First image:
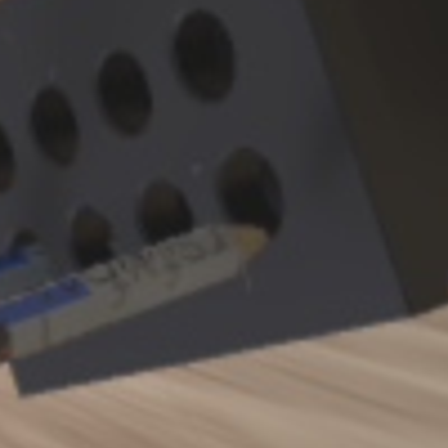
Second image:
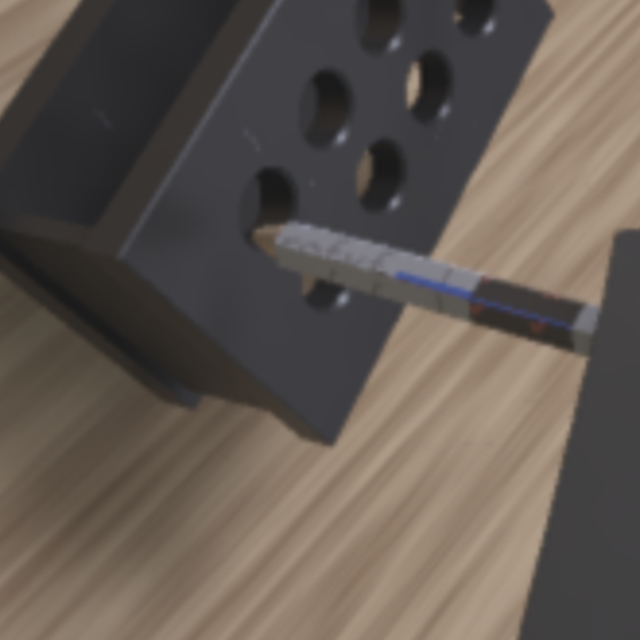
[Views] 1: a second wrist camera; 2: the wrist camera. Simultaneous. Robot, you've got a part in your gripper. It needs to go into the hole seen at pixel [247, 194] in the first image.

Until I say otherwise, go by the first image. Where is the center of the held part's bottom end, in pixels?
[272, 231]
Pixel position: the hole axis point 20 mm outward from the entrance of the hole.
[118, 233]
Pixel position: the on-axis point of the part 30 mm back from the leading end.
[84, 301]
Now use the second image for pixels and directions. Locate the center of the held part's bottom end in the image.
[247, 232]
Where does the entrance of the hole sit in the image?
[269, 209]
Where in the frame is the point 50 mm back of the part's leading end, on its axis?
[526, 312]
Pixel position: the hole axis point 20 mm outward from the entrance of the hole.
[378, 229]
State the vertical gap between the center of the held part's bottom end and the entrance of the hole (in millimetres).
3.7 mm
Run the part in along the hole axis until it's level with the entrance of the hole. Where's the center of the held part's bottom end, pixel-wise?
[227, 228]
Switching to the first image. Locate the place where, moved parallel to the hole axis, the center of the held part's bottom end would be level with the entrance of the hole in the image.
[295, 223]
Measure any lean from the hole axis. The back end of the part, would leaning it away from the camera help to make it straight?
Yes
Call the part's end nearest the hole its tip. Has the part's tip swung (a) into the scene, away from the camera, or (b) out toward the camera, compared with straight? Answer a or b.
a
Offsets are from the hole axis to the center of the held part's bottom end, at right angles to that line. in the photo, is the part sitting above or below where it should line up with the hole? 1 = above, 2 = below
2
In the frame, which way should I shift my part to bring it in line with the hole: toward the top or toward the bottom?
top
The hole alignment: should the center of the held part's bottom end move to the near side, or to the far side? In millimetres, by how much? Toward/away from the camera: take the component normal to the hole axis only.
far side, 6.8 mm
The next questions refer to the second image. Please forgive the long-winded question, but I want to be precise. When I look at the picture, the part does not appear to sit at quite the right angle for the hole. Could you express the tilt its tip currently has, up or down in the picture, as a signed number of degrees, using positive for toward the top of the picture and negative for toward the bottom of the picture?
+3°
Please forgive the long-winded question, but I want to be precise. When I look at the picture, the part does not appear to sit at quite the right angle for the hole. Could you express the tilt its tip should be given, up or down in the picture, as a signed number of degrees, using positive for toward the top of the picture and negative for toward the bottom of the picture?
-3°
